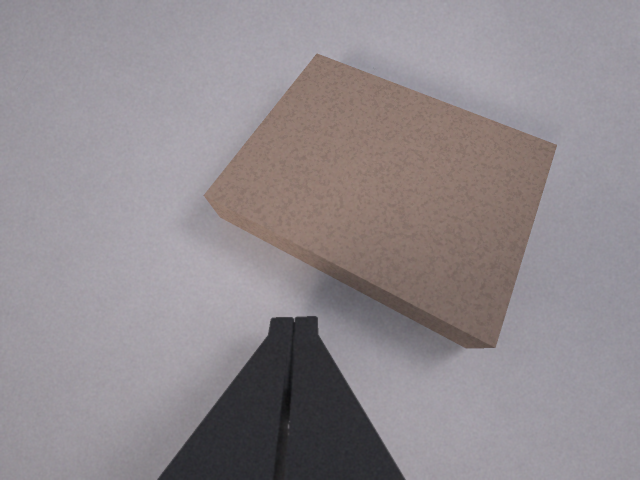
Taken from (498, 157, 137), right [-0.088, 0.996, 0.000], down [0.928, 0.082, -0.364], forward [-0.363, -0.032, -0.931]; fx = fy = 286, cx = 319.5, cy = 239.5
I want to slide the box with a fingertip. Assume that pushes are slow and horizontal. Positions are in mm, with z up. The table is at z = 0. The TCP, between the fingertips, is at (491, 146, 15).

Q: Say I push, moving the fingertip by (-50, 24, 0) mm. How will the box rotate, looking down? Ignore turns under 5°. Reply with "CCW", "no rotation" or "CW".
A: no rotation

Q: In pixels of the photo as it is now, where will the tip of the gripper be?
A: (359, 224)
